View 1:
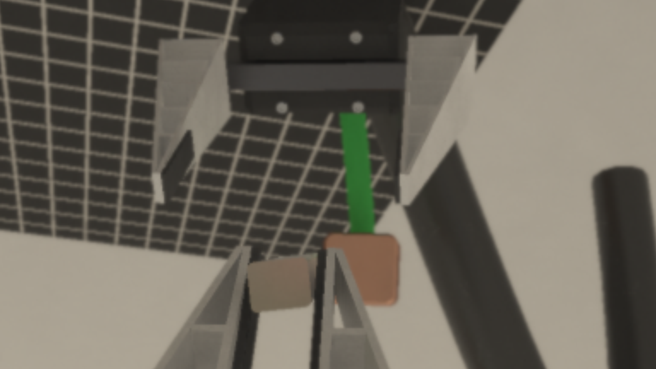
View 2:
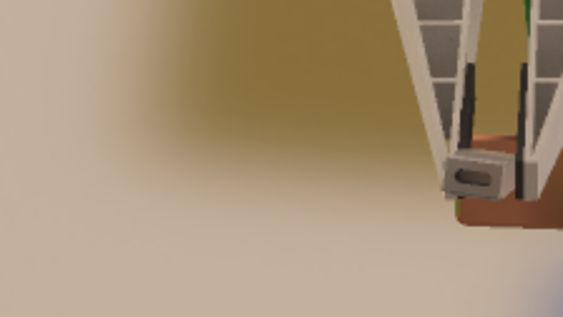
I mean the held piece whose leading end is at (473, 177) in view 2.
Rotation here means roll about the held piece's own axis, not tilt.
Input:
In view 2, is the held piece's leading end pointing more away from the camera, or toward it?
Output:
toward

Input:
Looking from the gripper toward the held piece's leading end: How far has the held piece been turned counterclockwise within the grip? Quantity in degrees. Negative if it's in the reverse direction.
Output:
7
